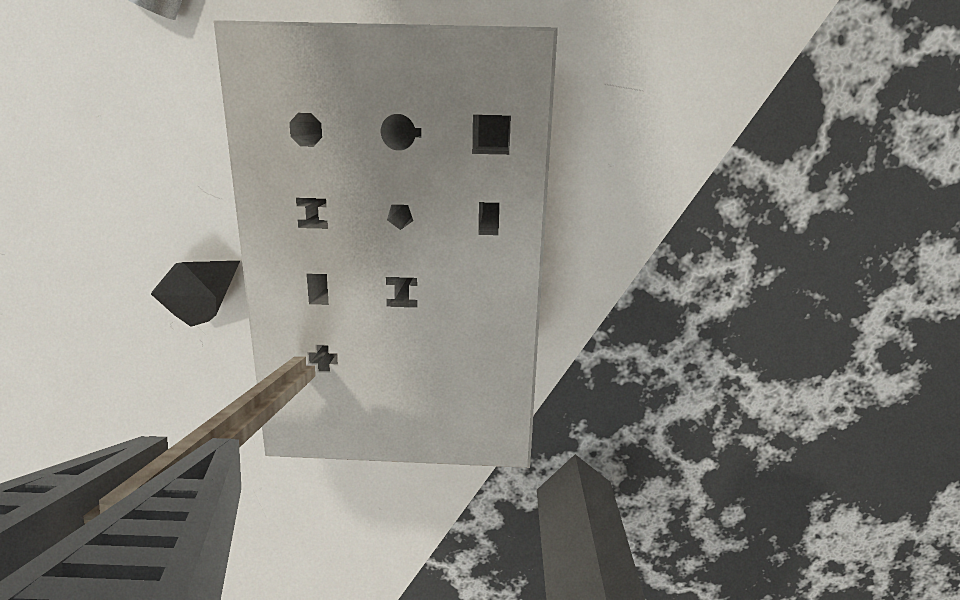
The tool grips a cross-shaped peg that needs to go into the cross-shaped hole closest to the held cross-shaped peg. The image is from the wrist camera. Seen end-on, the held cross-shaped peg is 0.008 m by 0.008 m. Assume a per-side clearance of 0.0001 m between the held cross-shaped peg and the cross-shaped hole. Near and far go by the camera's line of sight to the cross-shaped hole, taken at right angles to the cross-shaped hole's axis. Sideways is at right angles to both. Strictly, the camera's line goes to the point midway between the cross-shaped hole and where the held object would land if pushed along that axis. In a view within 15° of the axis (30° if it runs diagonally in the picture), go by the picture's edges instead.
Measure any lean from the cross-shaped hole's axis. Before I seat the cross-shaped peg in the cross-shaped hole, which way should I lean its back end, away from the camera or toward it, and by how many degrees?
Away from the camera, by 8 degrees.
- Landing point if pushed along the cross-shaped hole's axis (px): (310, 358)
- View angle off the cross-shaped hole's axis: 31°
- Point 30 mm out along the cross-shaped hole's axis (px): (282, 412)
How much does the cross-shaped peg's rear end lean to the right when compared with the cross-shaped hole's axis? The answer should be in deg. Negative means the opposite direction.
-5
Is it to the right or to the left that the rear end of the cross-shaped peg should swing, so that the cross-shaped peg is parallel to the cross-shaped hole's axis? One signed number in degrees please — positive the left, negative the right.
-5
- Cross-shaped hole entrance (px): (322, 358)
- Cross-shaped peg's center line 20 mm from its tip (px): (271, 394)
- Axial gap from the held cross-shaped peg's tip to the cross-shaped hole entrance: 7.7 mm
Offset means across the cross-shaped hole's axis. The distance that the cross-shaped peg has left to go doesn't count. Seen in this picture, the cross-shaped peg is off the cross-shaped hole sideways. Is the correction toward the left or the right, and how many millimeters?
Toward the right, 2.9 mm
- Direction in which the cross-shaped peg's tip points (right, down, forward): [0.03, -0.17, 0.99]
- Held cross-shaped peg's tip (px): (301, 370)
